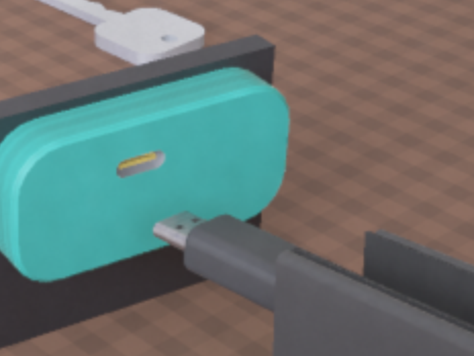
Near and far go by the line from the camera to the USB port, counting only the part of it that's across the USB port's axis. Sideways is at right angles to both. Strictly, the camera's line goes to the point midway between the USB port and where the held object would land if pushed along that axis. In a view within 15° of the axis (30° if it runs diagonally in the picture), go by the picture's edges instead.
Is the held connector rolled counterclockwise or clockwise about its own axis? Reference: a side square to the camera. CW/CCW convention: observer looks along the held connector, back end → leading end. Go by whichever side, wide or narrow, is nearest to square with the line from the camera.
Counterclockwise

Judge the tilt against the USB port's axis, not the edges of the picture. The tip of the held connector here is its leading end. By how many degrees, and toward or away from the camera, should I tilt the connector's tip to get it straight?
11 degrees, away from the camera.

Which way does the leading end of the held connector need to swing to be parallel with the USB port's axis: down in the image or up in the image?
Up

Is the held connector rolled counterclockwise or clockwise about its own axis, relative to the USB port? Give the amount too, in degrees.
7 degrees clockwise

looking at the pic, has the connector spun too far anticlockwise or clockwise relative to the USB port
clockwise

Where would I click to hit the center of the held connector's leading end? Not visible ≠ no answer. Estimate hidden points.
(169, 223)

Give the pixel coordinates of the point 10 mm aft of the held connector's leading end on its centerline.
(221, 248)

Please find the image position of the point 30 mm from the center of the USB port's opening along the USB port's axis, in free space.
(253, 257)

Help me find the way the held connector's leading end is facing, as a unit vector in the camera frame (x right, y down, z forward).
[-0.67, -0.34, 0.66]

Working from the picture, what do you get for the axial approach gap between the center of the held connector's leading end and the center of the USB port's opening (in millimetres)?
12

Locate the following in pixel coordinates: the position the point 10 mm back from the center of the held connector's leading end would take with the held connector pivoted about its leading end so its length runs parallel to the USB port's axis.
(207, 255)

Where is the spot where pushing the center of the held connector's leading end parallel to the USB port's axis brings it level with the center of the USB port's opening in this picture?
(128, 187)

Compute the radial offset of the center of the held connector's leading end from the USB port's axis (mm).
4

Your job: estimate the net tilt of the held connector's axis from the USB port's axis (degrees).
16
